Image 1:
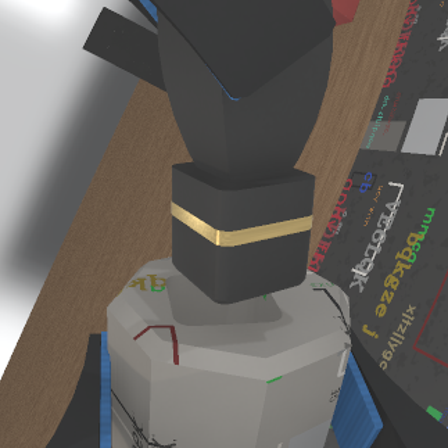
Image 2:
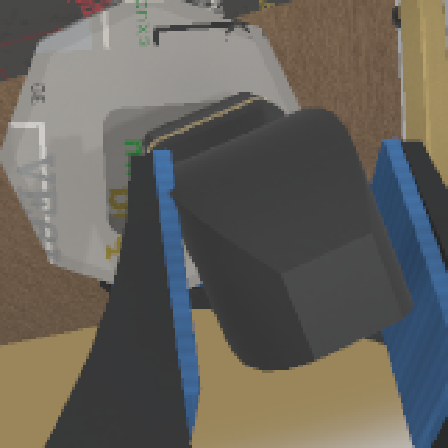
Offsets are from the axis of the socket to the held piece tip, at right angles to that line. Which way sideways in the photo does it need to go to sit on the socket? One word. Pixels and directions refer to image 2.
left
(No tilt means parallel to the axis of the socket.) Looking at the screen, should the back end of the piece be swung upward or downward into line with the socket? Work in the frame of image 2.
upward
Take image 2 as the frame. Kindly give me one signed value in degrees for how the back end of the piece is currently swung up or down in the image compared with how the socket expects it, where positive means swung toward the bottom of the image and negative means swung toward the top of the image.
+2°
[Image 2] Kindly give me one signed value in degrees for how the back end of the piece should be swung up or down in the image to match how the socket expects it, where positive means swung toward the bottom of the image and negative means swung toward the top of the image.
-2°
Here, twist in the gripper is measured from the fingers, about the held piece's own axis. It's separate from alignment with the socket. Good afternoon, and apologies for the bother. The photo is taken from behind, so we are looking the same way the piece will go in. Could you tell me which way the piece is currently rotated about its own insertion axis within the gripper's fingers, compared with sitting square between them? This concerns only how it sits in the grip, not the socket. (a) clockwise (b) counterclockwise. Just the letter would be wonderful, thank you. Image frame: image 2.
b
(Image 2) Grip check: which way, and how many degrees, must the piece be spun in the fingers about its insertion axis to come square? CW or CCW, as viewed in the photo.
CW 21°
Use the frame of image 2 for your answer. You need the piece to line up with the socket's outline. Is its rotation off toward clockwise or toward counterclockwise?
It's off toward counterclockwise.
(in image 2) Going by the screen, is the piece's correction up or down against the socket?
The correction is down on the screen.
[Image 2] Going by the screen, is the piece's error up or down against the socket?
The error is up on the screen.
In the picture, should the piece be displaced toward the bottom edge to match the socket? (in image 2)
Yes
